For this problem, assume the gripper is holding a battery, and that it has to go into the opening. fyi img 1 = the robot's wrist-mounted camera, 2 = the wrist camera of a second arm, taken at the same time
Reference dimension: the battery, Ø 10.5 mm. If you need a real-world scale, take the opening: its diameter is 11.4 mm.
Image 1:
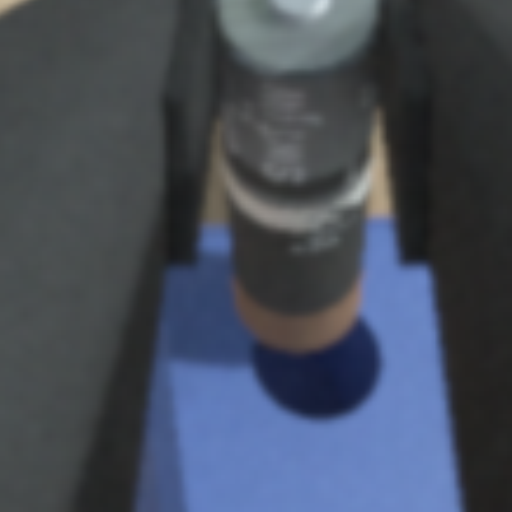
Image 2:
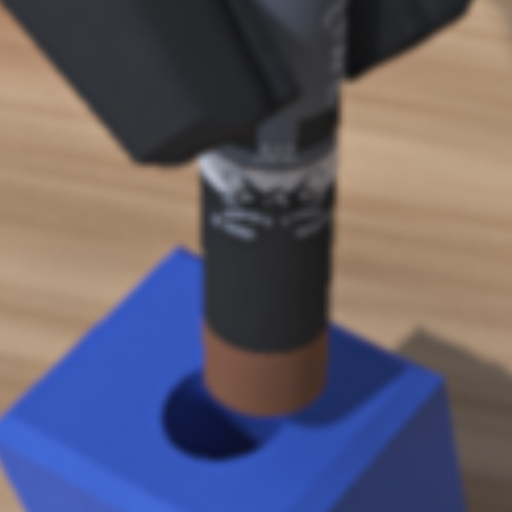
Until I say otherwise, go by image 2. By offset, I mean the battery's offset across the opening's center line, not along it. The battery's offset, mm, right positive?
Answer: 4.2 mm
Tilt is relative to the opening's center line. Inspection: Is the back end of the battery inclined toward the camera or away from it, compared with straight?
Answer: The back end is inclined 3° away from the camera.
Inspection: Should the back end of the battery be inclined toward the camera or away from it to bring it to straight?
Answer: The back end should be inclined 3° toward the camera.
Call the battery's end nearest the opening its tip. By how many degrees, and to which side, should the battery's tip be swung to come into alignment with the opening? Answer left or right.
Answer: 12 degrees, right
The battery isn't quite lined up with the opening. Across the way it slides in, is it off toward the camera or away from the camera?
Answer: toward
